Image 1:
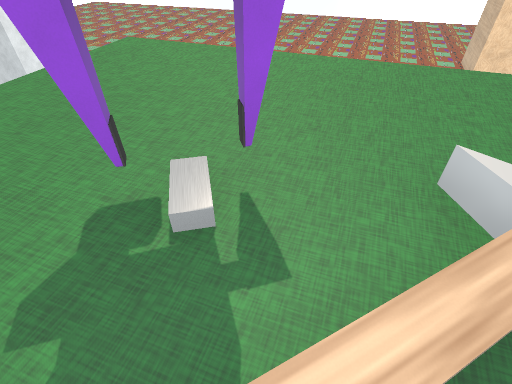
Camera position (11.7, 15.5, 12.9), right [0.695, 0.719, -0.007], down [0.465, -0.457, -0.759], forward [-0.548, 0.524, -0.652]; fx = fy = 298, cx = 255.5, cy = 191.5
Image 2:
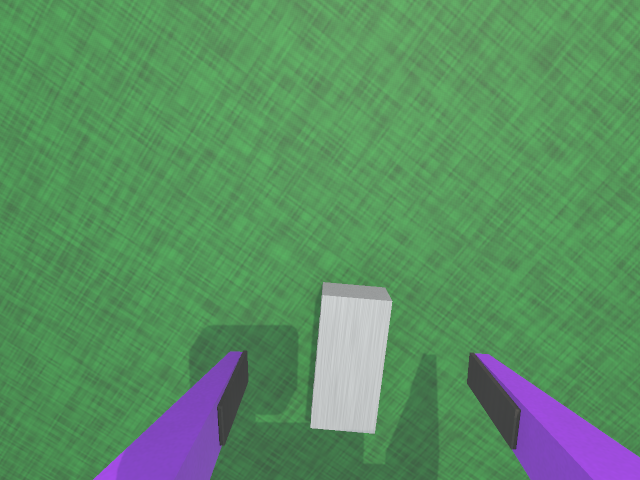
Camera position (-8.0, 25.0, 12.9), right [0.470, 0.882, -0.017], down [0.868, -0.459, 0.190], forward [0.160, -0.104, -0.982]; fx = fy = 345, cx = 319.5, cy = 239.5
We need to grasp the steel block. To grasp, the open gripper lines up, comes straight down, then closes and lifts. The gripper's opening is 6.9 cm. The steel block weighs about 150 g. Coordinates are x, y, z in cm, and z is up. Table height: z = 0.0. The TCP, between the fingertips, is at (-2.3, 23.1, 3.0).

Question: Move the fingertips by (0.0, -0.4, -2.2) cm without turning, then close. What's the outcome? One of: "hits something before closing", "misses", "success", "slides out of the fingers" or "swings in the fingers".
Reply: success
